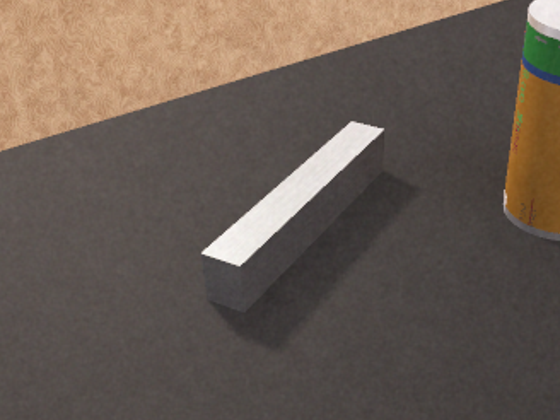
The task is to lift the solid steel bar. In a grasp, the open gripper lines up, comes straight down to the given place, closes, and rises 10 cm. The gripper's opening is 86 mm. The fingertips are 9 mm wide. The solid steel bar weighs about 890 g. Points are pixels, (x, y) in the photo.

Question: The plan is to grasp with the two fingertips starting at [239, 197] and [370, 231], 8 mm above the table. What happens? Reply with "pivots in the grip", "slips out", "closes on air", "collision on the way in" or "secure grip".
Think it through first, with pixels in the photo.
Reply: Way in: clear.
The fingers overlap it by 22 mm from their tips.
Width at the pads: 23 mm
Once gripped, the pads press on it head-on.
Weight: about 890 g
Center of mass: [304, 206], 2 mm horizontally from the middle of where it's gripped
The pads can hold that.
Answer: secure grip
